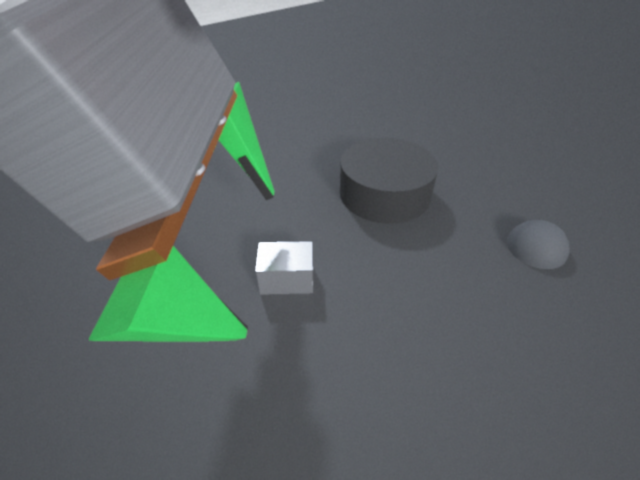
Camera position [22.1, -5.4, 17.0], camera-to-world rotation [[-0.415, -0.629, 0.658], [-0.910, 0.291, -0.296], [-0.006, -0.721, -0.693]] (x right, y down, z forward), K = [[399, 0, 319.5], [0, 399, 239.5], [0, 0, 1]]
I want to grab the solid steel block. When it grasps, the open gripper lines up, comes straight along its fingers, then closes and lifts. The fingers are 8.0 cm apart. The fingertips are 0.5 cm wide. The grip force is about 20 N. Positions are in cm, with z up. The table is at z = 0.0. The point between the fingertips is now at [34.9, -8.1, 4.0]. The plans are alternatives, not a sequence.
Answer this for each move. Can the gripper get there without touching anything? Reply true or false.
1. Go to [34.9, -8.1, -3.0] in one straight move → false
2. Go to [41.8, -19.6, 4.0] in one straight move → true
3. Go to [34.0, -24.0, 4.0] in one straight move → true
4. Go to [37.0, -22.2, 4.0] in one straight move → true
